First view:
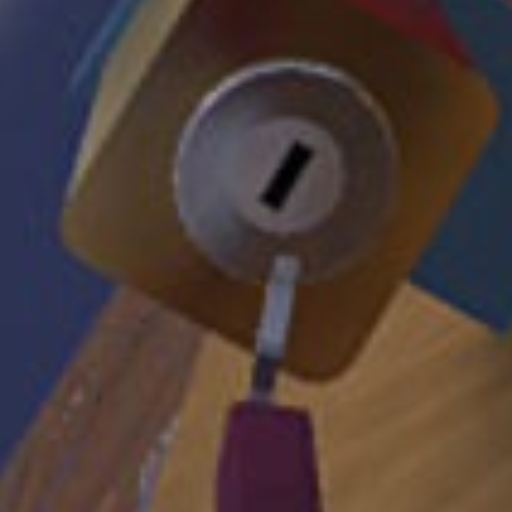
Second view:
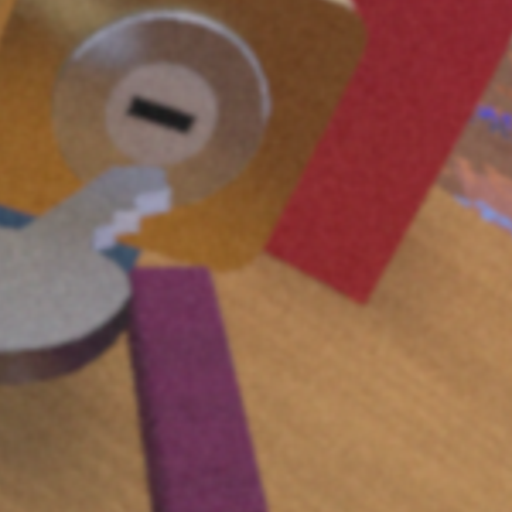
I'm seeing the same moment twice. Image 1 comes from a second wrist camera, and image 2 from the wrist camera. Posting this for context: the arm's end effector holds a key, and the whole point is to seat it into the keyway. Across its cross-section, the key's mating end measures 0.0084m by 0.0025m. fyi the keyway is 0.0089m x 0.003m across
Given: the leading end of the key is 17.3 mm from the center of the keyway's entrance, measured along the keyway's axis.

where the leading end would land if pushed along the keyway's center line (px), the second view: [140, 112]
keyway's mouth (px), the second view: [161, 115]
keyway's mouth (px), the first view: [286, 175]
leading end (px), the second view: [155, 177]
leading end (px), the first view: [286, 264]
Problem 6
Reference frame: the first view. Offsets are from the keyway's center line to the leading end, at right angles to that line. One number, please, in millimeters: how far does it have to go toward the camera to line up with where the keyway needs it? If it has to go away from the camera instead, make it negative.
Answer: +2.4 mm
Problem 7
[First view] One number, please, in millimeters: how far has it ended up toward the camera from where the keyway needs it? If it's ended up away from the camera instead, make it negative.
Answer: -2.4 mm
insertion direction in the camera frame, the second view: [0.02, -0.51, 0.86]
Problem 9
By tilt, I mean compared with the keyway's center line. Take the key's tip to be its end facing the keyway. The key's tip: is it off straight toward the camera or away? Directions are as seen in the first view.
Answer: Toward, by 28°.
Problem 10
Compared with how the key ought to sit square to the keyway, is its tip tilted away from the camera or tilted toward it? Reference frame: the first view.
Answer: Toward it
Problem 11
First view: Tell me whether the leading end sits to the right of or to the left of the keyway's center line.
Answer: left
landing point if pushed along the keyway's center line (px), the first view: [279, 196]
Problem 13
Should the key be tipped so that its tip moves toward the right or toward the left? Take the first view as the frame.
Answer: Its tip should move toward the left.
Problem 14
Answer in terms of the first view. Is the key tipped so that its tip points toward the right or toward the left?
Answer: Its tip points toward the right.
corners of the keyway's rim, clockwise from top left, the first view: [294, 138], [315, 150], [278, 212], [257, 201]
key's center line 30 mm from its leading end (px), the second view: [31, 269]
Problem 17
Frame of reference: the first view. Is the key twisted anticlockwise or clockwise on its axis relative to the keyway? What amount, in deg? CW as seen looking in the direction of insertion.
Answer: anticlockwise, 20 degrees
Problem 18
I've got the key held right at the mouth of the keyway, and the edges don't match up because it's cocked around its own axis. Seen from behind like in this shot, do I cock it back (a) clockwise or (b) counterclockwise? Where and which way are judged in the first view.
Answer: a
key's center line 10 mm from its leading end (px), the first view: [268, 350]
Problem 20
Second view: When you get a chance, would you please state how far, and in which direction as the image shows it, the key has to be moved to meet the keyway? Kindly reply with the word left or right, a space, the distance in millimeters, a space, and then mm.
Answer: right 2.4 mm
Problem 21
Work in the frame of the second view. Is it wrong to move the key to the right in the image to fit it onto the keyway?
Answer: No
